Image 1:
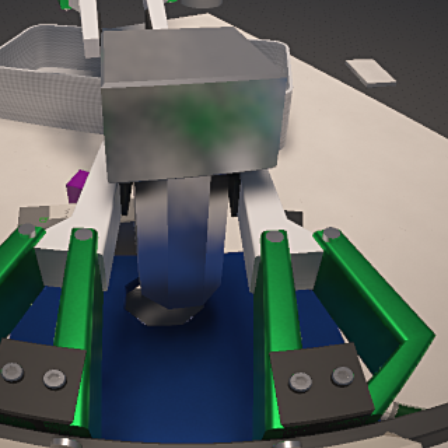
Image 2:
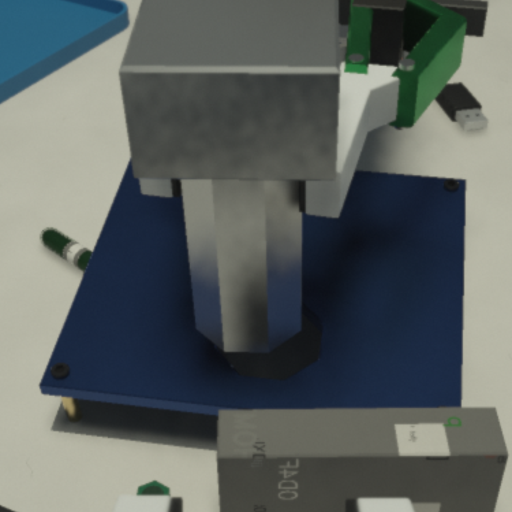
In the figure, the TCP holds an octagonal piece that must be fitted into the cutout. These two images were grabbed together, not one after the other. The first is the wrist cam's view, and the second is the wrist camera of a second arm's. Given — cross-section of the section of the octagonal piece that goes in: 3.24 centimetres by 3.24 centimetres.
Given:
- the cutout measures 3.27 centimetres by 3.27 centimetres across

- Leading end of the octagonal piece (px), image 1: (178, 278)
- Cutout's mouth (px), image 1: (164, 296)
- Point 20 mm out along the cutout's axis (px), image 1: (163, 262)
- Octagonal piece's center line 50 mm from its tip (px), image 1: (179, 183)
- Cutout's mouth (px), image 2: (270, 335)
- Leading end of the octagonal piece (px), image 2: (249, 314)
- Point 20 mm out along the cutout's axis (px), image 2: (268, 294)
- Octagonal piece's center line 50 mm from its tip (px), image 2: (243, 185)
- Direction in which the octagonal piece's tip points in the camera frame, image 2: [0.02, 0.73, 0.68]
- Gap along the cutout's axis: 1.03 cm
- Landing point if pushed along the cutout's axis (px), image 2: (250, 334)
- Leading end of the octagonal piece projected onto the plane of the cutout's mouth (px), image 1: (178, 295)
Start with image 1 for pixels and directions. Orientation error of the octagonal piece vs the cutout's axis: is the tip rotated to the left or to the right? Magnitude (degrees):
0°
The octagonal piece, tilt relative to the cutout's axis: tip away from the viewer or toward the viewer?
Away
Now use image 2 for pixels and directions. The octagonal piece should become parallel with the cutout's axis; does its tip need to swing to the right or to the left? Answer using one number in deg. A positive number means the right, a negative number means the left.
1
